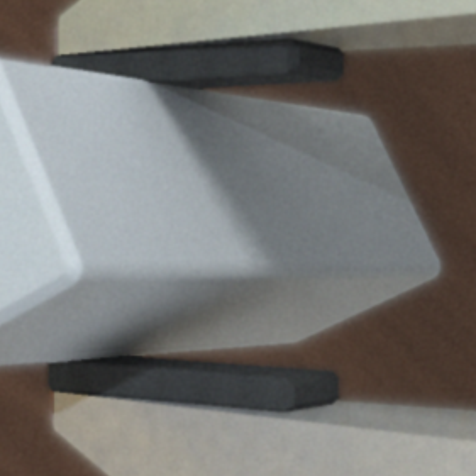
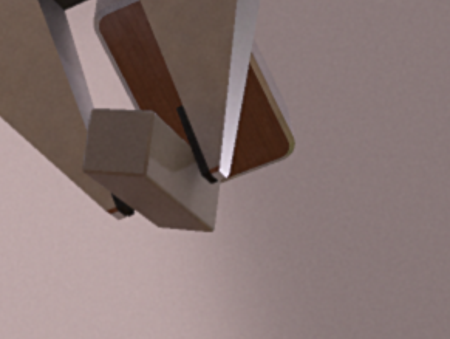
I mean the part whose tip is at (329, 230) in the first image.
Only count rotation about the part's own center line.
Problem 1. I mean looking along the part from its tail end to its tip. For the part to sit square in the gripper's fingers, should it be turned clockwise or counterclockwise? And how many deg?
27° clockwise
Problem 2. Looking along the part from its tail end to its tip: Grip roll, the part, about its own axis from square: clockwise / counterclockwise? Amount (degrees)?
27° counterclockwise
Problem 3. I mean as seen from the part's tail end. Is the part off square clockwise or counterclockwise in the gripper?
counterclockwise
